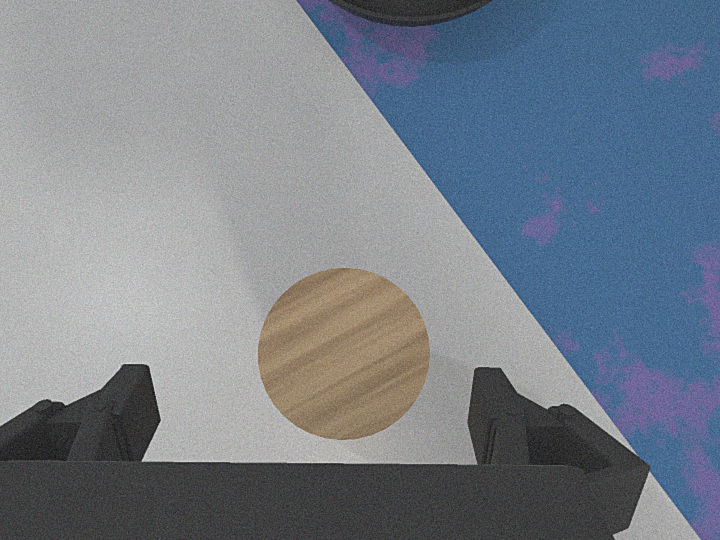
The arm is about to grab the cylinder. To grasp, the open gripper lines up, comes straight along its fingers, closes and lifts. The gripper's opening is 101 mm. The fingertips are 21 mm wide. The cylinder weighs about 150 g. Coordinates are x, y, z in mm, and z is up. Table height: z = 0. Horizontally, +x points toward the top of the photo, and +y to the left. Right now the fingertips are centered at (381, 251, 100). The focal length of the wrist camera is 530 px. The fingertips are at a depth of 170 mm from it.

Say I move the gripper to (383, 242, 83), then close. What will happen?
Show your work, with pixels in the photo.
Open fingertips: (200, 391) and (485, 394)
Their height above the table: 83 mm
Way in: clear.
The fingers overlap it by 20 mm from their tips.
Width at the pads: 56 mm
Once gripped, the pads press on it about 15° from head-on.
Weight: about 150 g
Center of mass: (346, 367)
The pads can hold that.
Answer: It's held firmly, and lifts cleanly.

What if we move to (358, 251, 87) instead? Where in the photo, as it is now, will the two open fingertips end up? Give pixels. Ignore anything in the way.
(162, 467) and (466, 469)
